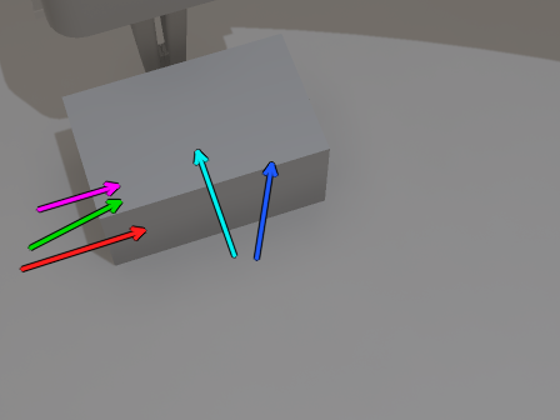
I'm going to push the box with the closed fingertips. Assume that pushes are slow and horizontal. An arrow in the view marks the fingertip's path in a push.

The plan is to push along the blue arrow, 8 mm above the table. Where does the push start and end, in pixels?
From (256, 258) to (271, 164)

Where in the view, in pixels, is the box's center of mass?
(197, 150)

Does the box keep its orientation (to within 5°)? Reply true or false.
false
